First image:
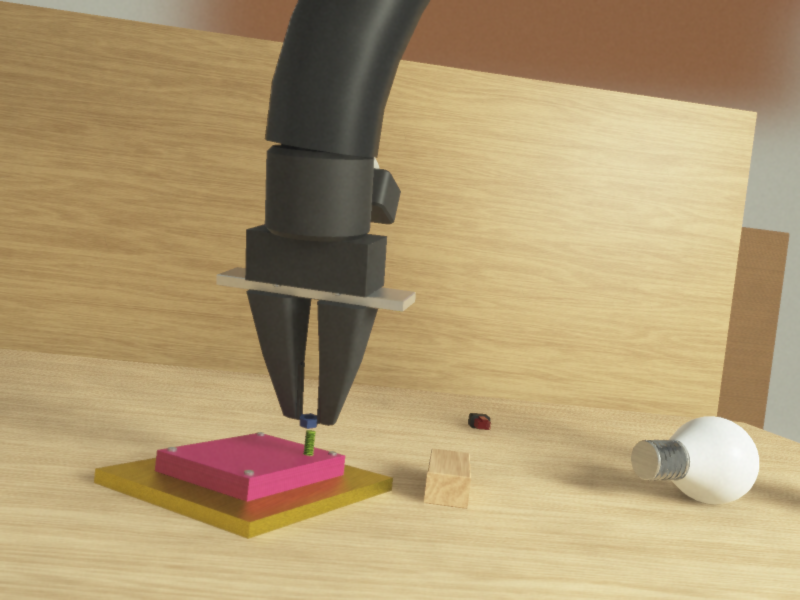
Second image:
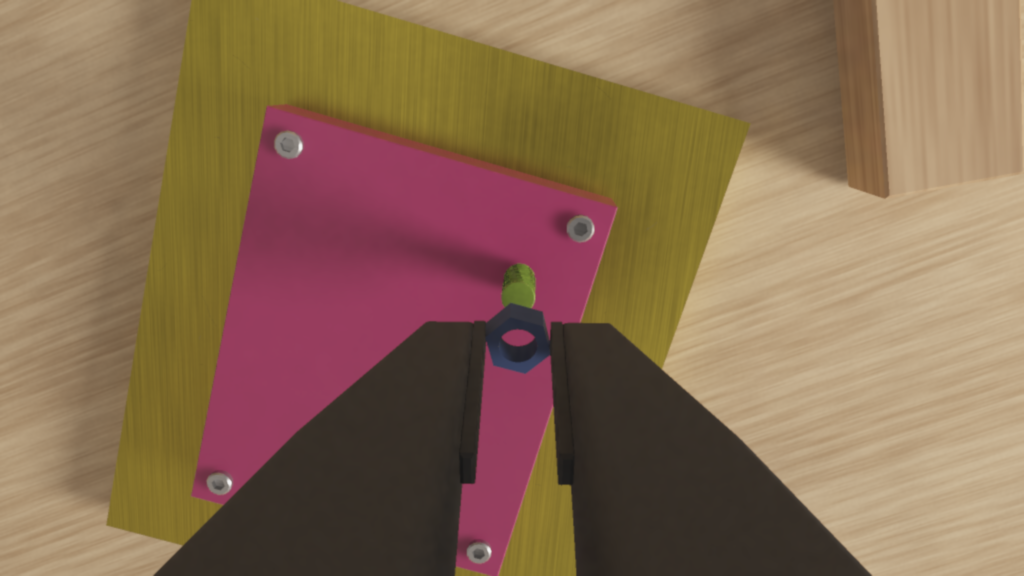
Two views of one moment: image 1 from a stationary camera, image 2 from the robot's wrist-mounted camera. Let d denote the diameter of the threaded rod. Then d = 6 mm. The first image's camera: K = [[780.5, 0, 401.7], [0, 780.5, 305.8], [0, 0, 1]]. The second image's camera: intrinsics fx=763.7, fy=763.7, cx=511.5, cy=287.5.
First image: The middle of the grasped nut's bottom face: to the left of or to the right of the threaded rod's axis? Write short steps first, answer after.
Leading end at (308, 425), threaded rod at (310, 431)
Gap along the axis ≈ 4.1 mm
Pushed straight on, it lands at (308, 432)
Its miss has a component of 2.6 px to the left
Scale that way ≈ 1.78 px/mm
Offset = 2.6 / 1.78 = 1.5 mm
Final answer: left
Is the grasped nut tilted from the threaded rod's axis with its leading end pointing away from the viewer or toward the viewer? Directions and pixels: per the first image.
away
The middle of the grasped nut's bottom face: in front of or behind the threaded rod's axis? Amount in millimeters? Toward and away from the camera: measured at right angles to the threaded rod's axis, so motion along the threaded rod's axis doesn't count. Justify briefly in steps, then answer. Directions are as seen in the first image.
The first image: leading end at (308, 425), threaded rod at (310, 431)
The second image: leading end at (518, 330), threaded rod at (518, 297)
Let g be the gap along the axis, d the offset away from the first image's camera, and s the offset to the right in the first image
s ≈ -1.5 mm
In the first image it looks 3.1 mm out along the axis: 0.98 g + 0.21 d = 3.1
In the second image it looks 5.4 mm out along the axis: 0.27 g - 0.87 d - 0.4 s = 5.4
Solving: g = 4.1 mm, d = -4.3 mm
Final answer: 4.3 mm in front
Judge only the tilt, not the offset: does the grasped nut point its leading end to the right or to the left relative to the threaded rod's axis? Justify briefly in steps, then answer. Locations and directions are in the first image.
Leading end at (308, 425)
10 mm back along its center line: (309, 408)
If it were straight, that would be at (310, 407)
The difference has a component of 1.1 px to the left
At about 1.79 px/mm, that's 1.1 / 1.79 = 0.6 mm
Its tail end leans asin(0.6 / 10) = 3° that way, so its leading end points to the right
Final answer: right
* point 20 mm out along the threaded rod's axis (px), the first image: (314, 396)
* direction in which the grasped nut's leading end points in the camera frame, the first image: [-0.07, 0.96, 0.26]
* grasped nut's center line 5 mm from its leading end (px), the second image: (518, 345)
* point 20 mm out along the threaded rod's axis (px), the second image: (515, 335)
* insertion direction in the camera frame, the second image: [0.03, -0.26, 0.97]
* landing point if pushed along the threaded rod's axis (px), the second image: (518, 322)
